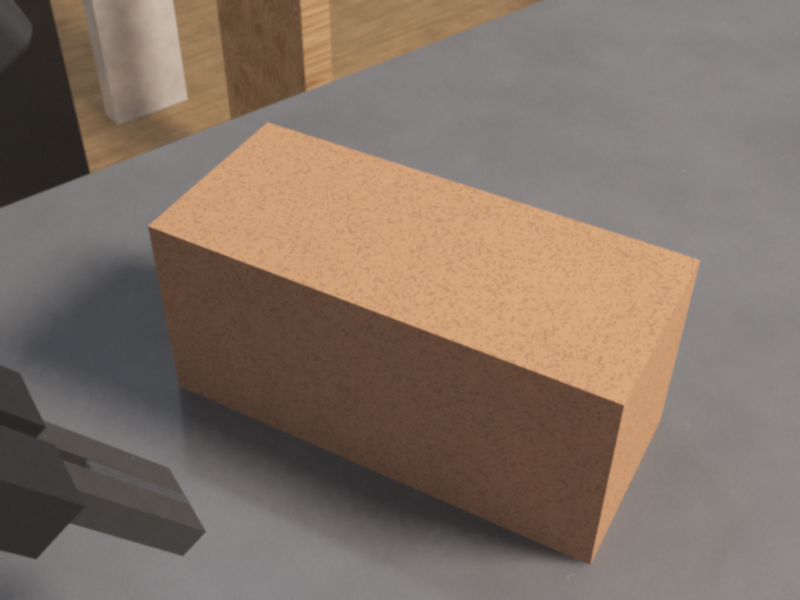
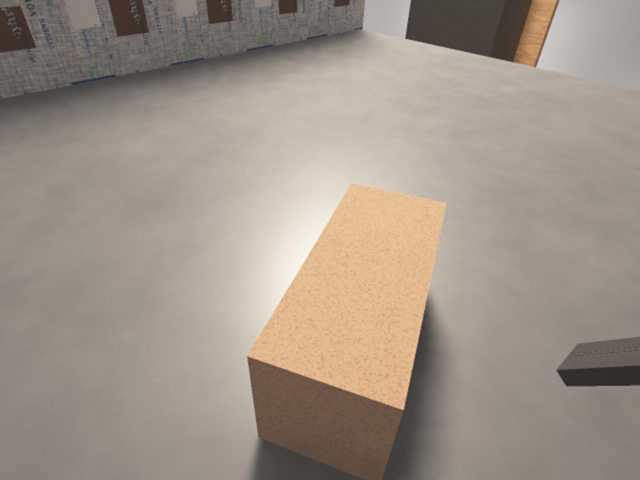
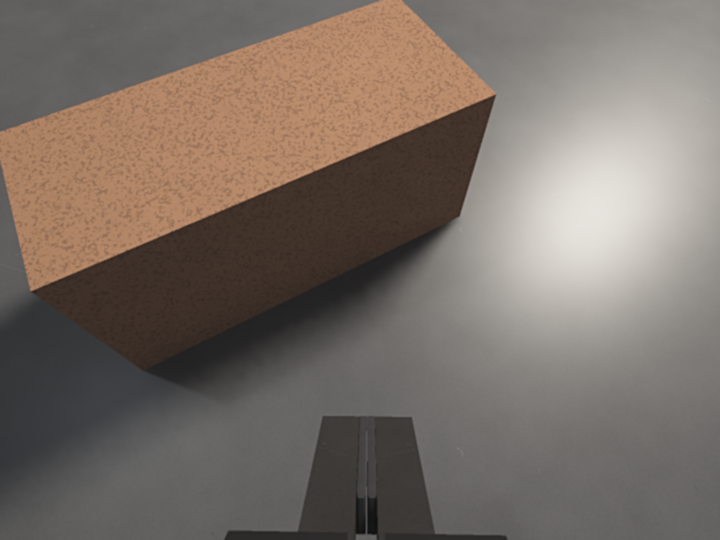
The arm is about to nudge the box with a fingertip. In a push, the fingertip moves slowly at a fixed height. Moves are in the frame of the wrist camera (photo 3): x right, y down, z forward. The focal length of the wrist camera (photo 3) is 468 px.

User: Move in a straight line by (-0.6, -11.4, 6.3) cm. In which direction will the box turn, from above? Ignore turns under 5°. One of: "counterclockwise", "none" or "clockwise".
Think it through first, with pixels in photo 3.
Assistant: The push goes from (367, 430) to (350, 103).
In photo 3, it goes mostly up.
The center of mass is at (269, 182). Projected to the push's height, it's at (261, 152).
The push's line passes right of the center of mass.
Pushing up, right of the center of mass, turns it counterclockwise.
Answer: counterclockwise
